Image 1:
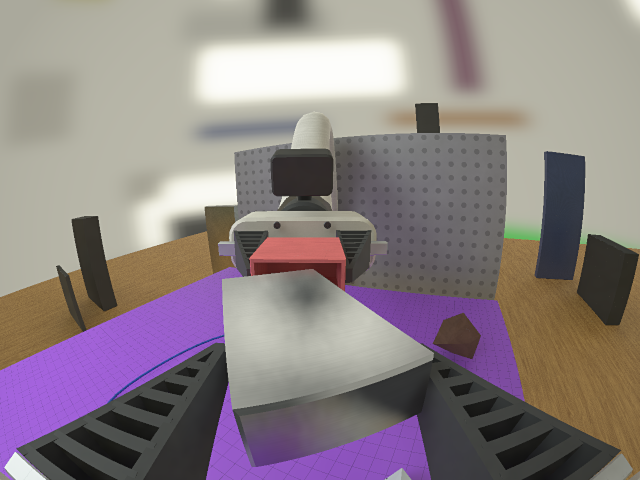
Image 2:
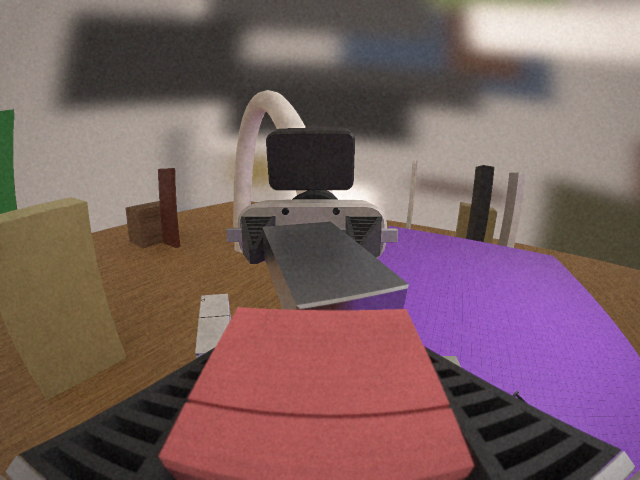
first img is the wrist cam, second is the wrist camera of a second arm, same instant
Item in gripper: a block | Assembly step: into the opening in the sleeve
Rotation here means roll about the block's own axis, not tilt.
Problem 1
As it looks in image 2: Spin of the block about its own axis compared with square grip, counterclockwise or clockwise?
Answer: clockwise
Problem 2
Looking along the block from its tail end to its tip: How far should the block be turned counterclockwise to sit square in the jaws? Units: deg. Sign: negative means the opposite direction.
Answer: -2
